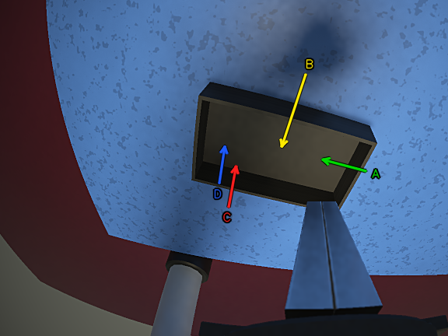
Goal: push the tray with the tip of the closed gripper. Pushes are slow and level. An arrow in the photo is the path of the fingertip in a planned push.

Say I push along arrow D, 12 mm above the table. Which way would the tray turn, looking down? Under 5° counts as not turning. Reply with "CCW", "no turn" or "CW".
CW
